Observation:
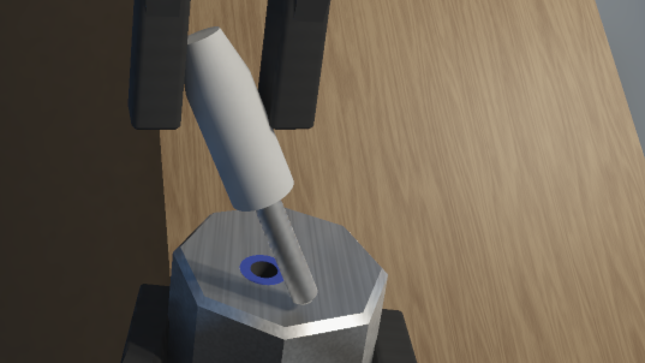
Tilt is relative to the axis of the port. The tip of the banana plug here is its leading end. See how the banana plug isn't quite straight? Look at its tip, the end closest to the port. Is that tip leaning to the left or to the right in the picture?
Right

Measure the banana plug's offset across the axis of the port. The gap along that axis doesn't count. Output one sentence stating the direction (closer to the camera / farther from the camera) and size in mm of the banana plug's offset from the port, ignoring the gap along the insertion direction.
The banana plug is 7.7 mm closer to the camera.

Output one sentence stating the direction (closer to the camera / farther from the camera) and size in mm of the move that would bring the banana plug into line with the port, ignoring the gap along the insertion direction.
Move it 7.7 mm farther from the camera.

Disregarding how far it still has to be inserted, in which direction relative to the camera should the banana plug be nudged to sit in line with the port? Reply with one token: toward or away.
away

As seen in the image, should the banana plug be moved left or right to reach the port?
Left

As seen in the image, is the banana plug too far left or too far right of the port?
Too far right

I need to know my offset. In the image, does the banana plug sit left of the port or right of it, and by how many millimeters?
Right of it, 6.9 mm
